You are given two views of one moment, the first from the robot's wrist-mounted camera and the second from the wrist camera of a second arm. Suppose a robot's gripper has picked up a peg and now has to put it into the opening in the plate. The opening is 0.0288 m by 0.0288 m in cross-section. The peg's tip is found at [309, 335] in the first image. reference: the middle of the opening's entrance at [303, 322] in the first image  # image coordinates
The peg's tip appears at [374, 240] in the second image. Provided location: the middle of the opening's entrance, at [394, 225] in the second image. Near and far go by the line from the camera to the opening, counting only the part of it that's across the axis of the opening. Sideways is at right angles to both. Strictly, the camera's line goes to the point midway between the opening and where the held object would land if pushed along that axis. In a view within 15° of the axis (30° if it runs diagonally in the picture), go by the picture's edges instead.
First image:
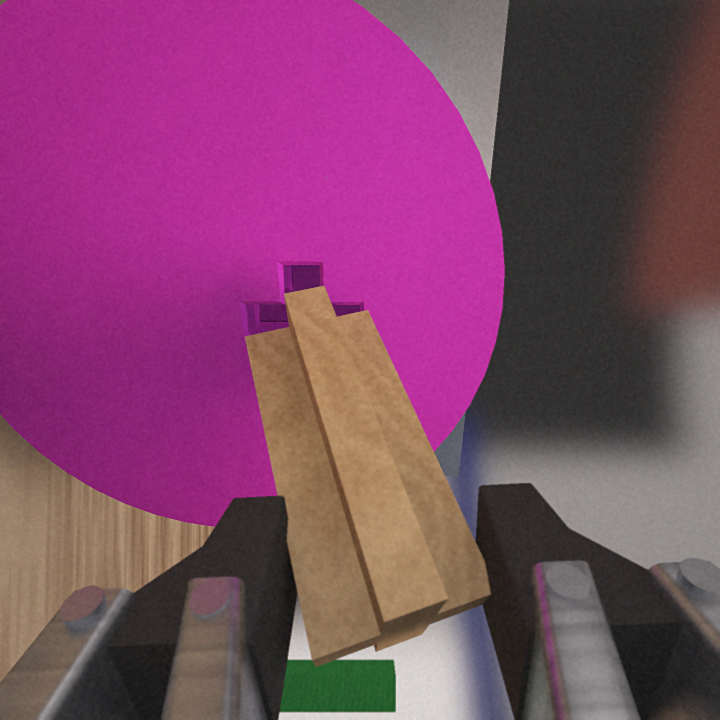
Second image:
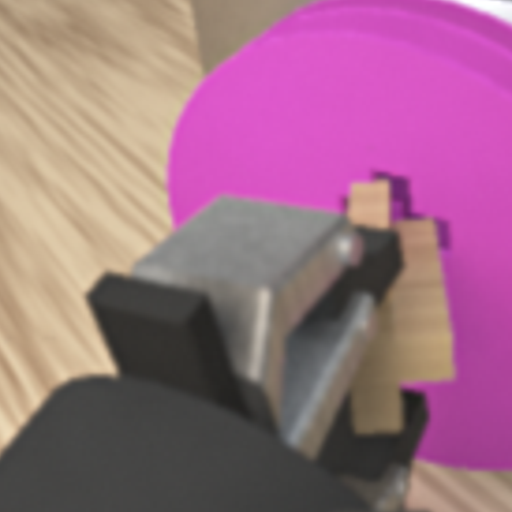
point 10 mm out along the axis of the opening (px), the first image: [298, 336]
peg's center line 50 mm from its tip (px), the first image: [379, 548]
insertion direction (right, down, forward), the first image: [0.00, -0.38, 0.92]
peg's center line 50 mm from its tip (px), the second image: [372, 332]
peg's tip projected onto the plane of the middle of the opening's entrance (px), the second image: [393, 216]
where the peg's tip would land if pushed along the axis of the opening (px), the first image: [313, 322]

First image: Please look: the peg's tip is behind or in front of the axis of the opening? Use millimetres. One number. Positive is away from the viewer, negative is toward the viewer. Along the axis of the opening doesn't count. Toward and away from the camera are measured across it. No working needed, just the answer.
-1

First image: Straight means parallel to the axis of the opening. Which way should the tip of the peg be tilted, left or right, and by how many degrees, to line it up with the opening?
Right, 26.2 degrees

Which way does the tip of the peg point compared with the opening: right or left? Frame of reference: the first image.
Left

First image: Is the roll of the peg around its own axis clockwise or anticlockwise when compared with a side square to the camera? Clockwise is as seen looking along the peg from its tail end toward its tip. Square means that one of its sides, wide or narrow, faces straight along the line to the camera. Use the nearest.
clockwise

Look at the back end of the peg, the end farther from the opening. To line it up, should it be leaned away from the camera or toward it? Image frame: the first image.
Toward it

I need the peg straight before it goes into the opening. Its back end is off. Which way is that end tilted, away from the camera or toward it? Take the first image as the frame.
Away from the camera.

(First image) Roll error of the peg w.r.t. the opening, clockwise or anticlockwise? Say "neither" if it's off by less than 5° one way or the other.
neither

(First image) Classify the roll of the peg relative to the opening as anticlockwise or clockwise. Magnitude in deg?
anticlockwise, 4.0°
